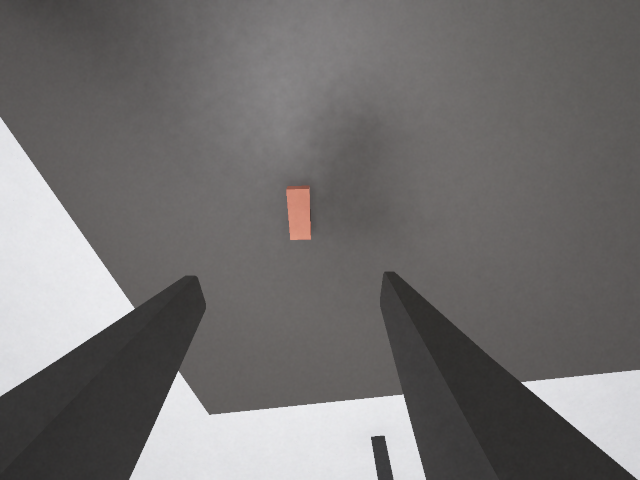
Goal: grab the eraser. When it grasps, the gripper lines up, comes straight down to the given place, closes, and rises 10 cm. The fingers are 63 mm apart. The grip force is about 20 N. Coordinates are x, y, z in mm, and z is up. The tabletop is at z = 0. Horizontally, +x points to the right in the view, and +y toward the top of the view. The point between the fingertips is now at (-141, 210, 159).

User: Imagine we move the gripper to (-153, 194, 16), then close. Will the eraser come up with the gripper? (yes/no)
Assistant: no

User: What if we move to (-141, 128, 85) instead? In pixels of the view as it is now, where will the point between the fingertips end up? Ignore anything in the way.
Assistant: (306, 310)

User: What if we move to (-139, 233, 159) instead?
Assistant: (293, 230)

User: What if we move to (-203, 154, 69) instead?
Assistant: (227, 271)

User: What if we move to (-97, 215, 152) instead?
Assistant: (413, 267)

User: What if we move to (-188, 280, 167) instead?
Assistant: (12, 22)

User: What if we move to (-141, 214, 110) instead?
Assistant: (299, 222)

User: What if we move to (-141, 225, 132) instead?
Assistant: (295, 218)

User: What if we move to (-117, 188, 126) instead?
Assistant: (347, 281)
